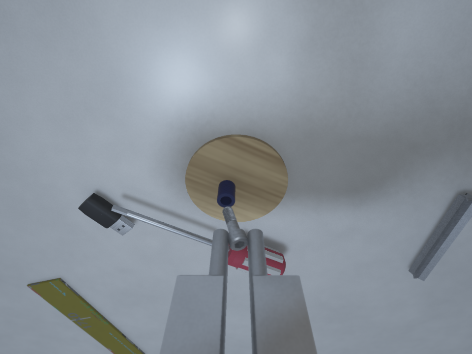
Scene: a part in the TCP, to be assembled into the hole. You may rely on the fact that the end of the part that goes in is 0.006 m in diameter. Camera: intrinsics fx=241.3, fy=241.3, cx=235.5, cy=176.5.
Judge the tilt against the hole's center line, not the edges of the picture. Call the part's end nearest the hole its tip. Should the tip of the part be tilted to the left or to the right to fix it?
The tip should be tilted to the right.

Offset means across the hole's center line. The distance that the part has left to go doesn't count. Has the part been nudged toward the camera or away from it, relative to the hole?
Toward it

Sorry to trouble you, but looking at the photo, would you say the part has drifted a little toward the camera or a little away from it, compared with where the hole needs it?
toward

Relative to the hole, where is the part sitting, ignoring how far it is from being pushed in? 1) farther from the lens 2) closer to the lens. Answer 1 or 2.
2

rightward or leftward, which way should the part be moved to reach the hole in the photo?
leftward
